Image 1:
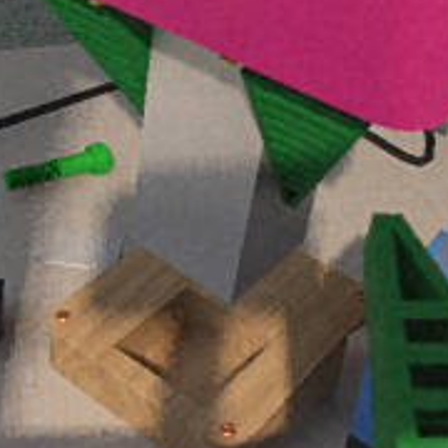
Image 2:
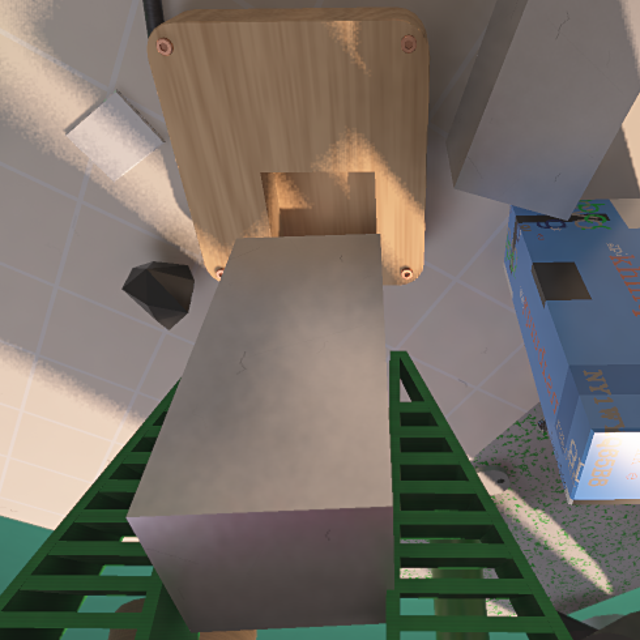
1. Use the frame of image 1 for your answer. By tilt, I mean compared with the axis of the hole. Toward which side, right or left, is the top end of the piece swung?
right
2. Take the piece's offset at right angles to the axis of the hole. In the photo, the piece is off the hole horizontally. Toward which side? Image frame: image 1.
The right side
